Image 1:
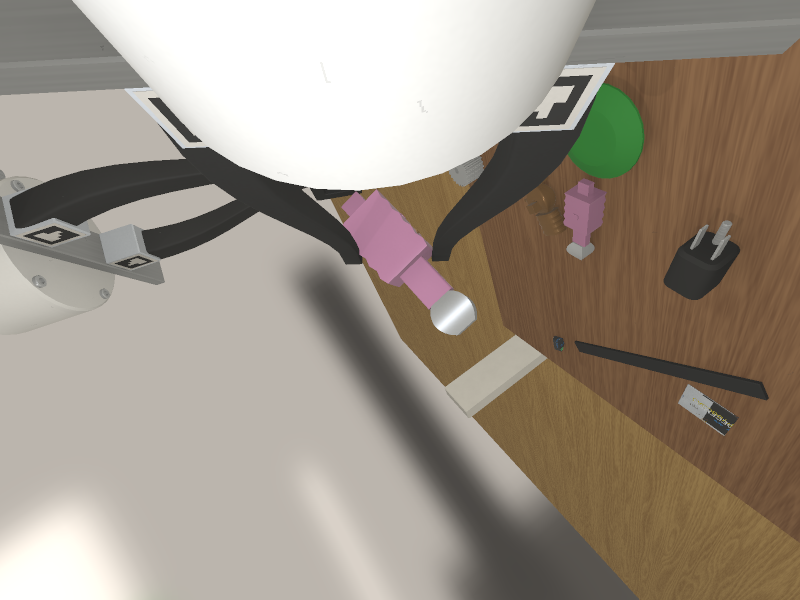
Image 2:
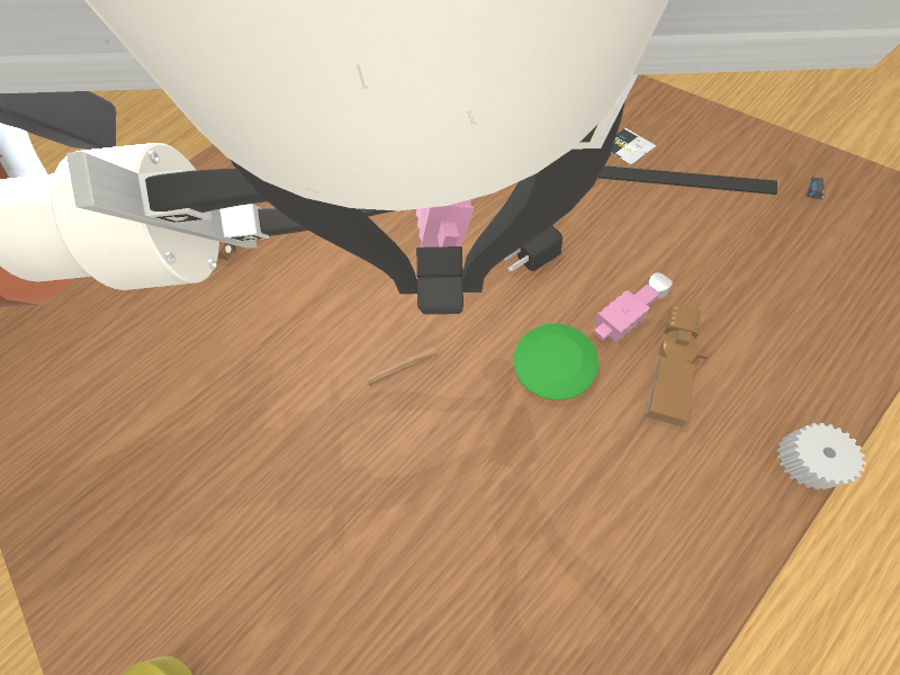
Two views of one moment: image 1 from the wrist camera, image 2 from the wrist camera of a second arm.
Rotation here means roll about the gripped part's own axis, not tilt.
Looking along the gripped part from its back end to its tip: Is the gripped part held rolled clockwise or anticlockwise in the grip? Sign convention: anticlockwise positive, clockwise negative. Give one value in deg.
18
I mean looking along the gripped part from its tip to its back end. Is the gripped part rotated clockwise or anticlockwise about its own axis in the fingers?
clockwise
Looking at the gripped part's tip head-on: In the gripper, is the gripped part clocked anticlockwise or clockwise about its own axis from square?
clockwise
